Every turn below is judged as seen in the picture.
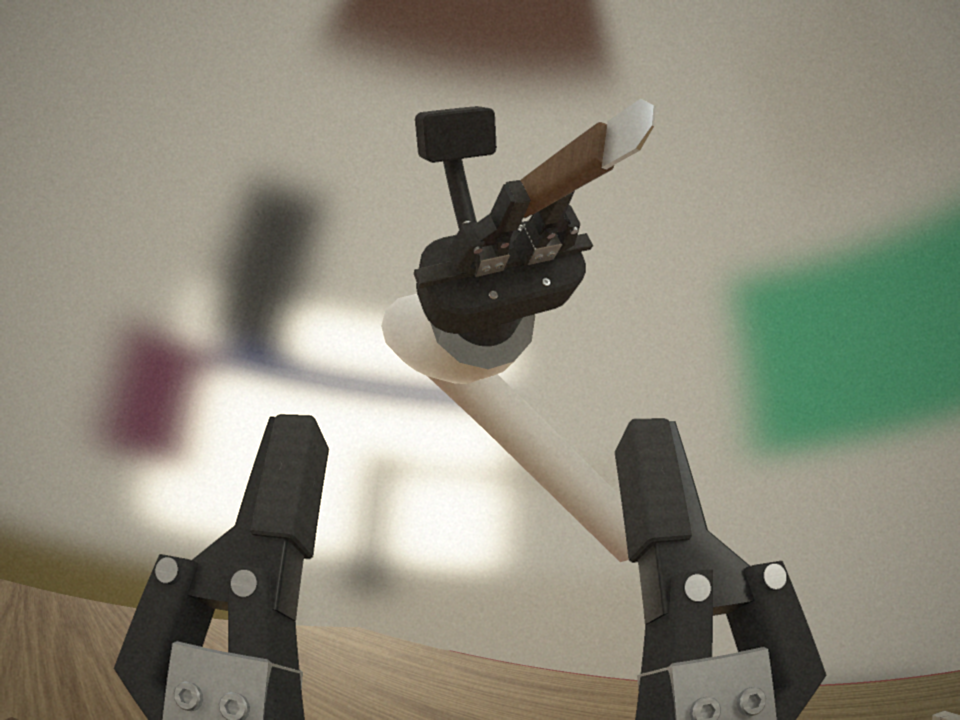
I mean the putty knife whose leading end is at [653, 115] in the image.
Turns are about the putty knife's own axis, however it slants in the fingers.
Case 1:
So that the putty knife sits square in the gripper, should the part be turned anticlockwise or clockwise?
anticlockwise
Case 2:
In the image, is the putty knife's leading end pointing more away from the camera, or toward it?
toward
